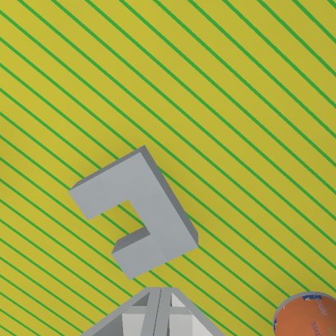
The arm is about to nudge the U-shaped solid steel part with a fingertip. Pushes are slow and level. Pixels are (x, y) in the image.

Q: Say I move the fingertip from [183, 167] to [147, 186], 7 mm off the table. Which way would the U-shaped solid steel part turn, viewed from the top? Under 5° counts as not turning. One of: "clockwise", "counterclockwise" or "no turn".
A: counterclockwise
